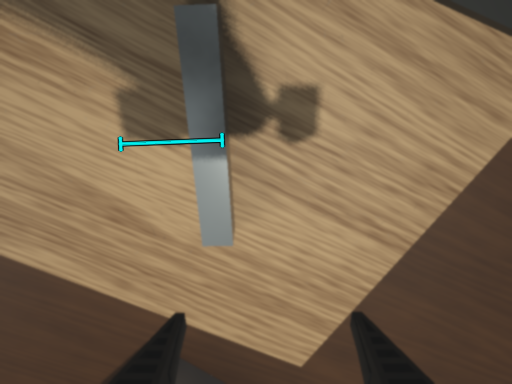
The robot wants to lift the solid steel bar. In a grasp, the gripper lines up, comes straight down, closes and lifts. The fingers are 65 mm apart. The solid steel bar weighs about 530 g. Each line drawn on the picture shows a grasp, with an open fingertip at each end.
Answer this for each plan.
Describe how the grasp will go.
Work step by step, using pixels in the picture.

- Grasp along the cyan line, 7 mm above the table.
Open fingertips: (120, 144) and (222, 140)
Way in: a finger hits the solid steel bar at (220, 141).
Answer: A finger hits the solid steel bar on the way in.
